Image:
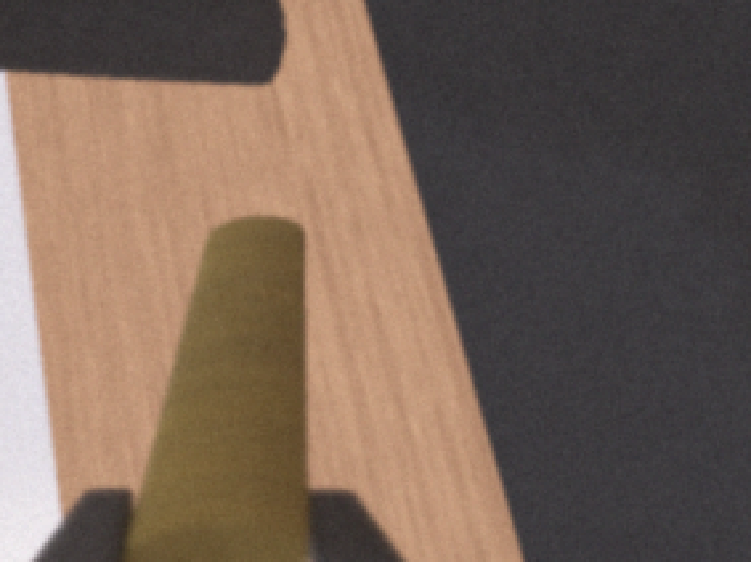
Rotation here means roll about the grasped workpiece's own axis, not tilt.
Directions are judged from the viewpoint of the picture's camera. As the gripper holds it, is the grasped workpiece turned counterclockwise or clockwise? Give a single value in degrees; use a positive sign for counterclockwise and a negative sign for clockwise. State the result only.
7
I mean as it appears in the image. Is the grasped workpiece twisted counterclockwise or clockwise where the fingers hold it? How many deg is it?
Counterclockwise, 7°
